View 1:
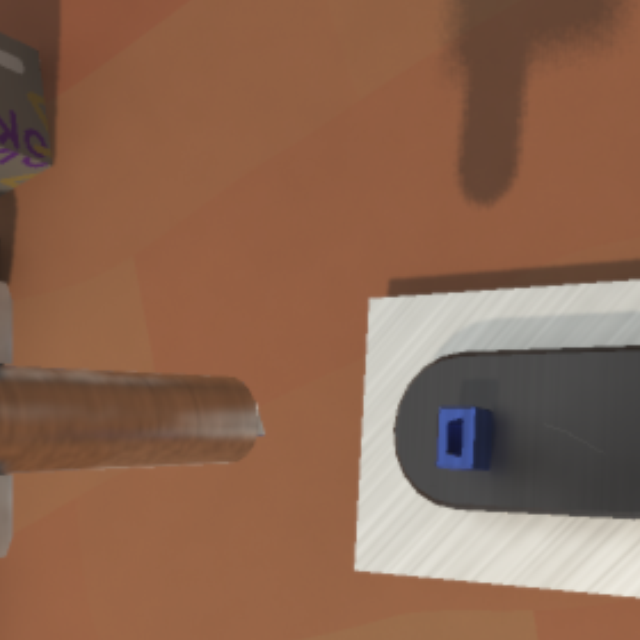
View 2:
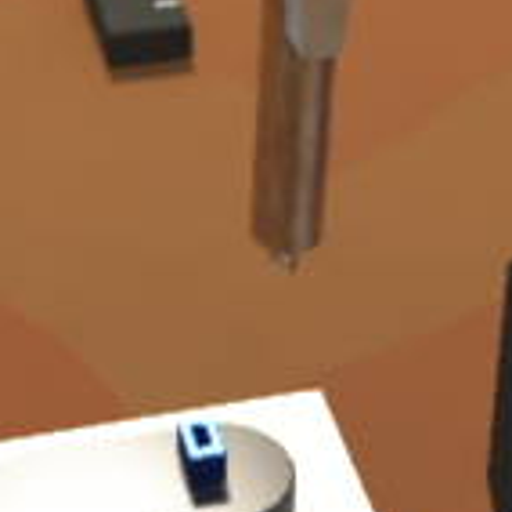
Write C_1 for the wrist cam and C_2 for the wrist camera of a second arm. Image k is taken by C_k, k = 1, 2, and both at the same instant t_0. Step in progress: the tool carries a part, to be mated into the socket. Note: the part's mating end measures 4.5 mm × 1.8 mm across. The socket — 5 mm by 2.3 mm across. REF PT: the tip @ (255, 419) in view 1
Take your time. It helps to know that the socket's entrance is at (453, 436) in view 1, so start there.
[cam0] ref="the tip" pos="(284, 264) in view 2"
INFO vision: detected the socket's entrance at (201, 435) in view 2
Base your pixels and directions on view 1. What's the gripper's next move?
Tilt the part's tail end 6 deg toward the top of the picture and 2 deg to the near side, pivoting on its tip. Twist it 20 deg clockwise, as seen from its tail end. Shift the part 1.8 mm toward the top of the picture and 11.0 mm to the near side. Then guide it straight in.
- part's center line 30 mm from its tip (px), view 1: (41, 419)
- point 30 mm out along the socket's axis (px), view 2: (202, 265)
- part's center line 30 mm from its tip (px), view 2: (297, 56)
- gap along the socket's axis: 27.8 mm
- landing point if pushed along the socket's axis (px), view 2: (277, 420)
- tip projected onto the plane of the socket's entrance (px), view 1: (381, 439)
